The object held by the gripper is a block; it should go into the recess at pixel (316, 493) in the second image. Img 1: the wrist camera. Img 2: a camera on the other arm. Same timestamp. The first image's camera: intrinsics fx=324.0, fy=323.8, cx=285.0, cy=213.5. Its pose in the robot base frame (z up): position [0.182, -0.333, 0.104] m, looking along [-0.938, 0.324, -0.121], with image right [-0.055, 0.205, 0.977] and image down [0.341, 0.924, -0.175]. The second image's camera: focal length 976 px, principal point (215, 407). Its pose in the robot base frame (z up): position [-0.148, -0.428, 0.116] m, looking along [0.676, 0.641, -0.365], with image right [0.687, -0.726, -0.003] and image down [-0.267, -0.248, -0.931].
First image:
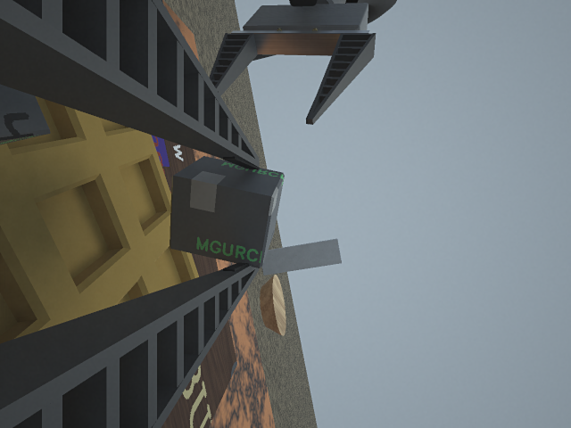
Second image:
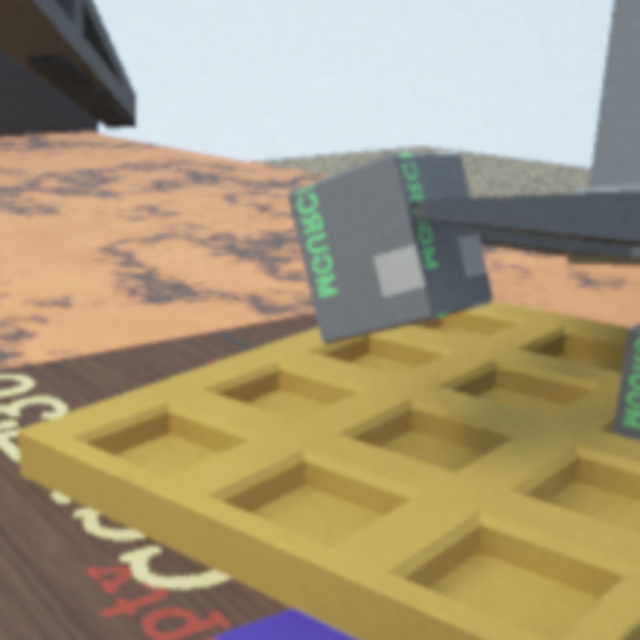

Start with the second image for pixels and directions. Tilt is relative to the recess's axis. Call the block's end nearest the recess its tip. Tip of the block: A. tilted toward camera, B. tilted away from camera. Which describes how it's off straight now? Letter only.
A
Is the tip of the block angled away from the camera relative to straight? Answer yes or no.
no
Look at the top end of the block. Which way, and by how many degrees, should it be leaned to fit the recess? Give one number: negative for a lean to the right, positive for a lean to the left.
-16°
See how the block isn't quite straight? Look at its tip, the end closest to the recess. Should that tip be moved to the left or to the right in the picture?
Left
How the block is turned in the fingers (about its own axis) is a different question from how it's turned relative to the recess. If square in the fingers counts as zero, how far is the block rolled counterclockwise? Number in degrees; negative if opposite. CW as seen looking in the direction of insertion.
24
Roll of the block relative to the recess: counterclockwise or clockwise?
counterclockwise
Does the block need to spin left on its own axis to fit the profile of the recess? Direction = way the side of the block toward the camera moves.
yes
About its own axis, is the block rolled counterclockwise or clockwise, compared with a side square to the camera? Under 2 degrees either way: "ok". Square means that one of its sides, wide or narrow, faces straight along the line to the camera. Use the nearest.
clockwise
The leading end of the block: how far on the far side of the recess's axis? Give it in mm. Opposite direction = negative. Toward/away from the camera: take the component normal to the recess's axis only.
28.3
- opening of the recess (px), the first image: (148, 192)
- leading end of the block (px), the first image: (186, 199)
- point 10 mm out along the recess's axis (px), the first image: (166, 188)
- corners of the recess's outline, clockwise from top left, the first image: (121, 169), (152, 157), (170, 210), (145, 231)
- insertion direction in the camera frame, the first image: [-0.98, 0.17, 0.12]
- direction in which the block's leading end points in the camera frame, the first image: [-0.98, -0.21, 0.04]
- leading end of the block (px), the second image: (409, 324)
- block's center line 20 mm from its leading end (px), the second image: (390, 244)
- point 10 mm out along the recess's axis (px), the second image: (317, 454)
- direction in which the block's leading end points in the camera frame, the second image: [0.24, 0.97, 0.05]
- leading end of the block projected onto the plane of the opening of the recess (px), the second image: (400, 450)
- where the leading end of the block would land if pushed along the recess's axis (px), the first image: (112, 213)
